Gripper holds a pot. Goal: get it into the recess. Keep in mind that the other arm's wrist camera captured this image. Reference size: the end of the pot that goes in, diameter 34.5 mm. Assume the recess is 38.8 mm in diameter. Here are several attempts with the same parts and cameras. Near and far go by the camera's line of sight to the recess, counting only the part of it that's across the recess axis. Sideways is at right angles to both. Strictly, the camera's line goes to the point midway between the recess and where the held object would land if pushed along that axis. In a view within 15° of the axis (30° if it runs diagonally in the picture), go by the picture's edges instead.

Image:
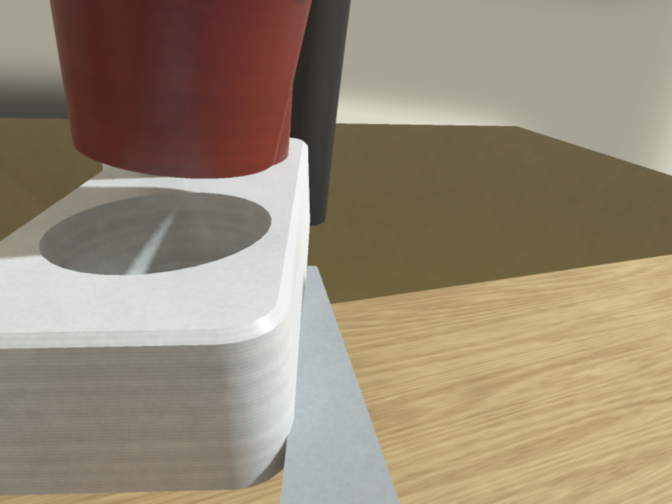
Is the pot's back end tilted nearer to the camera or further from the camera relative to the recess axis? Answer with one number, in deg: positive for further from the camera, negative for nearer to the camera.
-4
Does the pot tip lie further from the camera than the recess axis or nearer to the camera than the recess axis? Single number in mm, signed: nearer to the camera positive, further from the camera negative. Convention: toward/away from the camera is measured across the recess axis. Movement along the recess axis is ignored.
-6
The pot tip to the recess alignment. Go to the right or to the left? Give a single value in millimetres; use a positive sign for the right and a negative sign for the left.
-5
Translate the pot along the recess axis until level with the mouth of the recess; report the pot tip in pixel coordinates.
(188, 212)

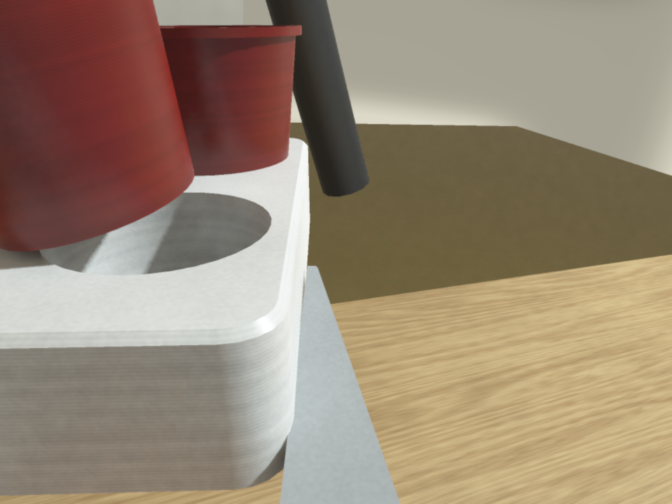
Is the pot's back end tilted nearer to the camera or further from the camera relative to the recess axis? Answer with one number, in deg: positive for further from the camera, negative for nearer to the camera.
0
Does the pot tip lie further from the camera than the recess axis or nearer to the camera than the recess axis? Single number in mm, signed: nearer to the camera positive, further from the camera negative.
-5
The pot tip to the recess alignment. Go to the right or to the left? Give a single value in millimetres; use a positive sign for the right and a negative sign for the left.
10
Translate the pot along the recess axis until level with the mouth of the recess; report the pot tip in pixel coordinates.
(103, 223)

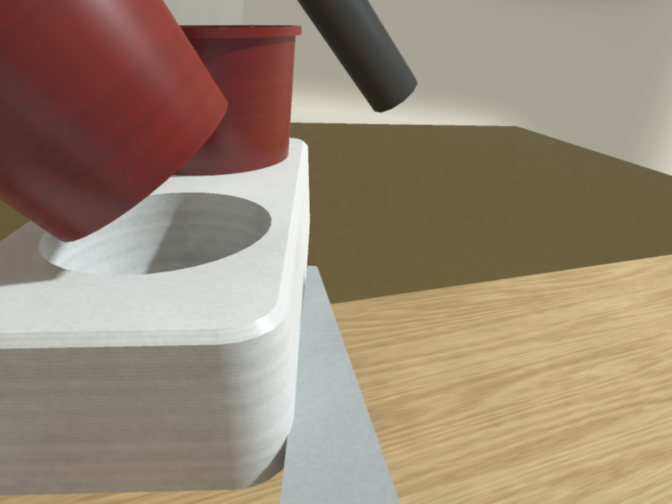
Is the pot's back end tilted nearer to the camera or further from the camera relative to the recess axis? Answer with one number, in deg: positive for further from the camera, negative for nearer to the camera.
-1
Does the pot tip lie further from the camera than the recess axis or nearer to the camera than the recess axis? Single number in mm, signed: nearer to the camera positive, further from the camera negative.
3
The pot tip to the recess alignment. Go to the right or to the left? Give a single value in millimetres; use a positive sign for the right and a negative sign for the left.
1
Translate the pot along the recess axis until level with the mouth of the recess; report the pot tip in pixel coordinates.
(154, 232)

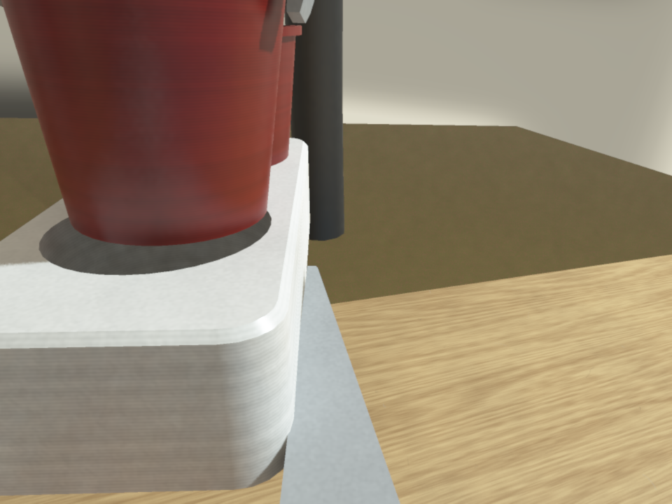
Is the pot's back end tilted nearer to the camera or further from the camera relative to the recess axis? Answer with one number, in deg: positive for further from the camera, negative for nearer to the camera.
-1
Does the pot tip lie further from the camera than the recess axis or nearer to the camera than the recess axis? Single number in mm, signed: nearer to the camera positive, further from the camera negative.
-4
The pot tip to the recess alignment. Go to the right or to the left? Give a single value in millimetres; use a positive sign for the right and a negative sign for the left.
-2
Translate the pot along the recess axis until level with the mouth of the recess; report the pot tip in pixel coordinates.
(174, 216)

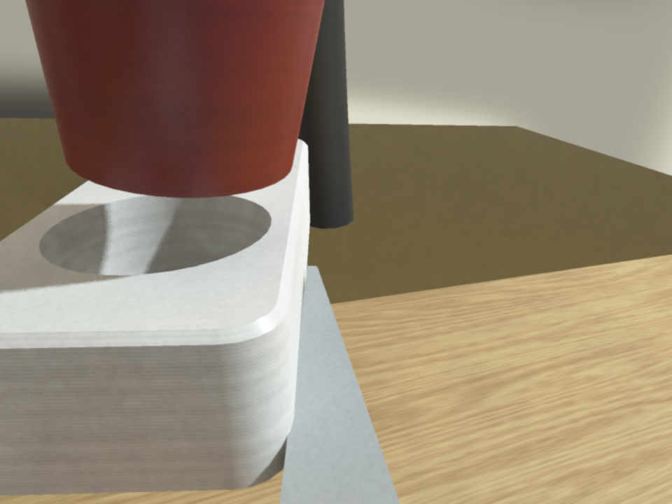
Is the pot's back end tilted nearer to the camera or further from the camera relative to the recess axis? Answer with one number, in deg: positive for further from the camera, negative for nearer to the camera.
-6
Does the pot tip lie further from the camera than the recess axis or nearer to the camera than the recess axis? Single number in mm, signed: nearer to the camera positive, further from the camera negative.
6
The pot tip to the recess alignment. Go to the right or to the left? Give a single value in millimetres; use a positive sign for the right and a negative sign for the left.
-5
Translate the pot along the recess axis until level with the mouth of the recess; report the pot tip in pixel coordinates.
(195, 233)

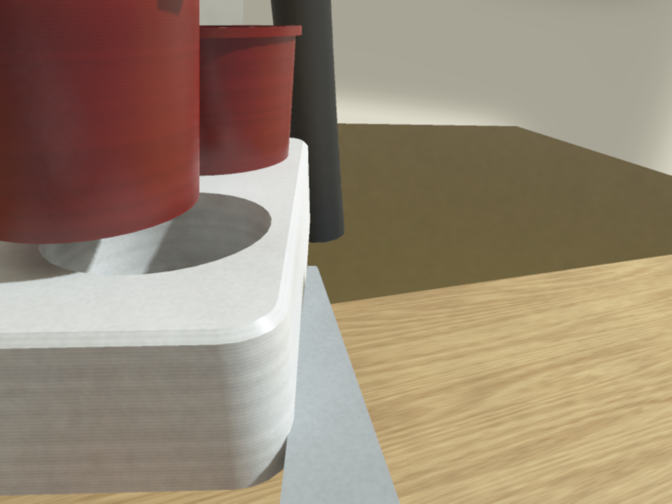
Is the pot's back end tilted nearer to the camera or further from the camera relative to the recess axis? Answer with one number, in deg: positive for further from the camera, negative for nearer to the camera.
-1
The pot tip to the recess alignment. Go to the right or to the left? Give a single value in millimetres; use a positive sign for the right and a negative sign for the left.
10
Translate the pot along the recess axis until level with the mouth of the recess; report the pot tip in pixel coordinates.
(99, 233)

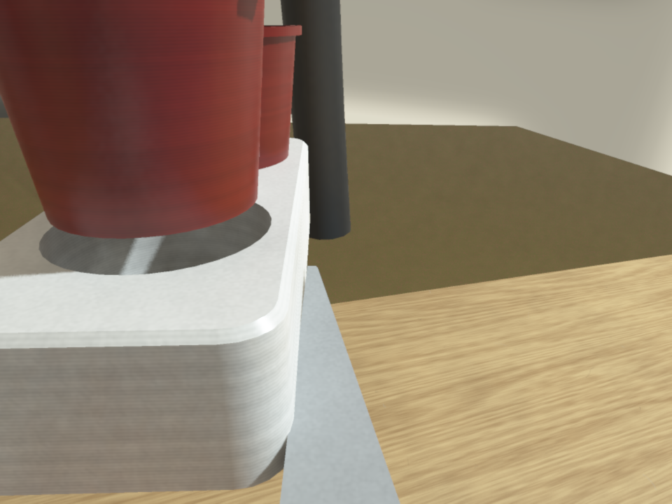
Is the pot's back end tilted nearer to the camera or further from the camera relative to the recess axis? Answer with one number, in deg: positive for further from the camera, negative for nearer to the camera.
0
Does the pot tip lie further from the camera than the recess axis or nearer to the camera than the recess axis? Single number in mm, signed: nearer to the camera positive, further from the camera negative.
0
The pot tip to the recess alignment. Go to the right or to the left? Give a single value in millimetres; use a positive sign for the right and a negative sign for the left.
0
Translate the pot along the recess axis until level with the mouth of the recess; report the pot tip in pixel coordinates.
(162, 225)
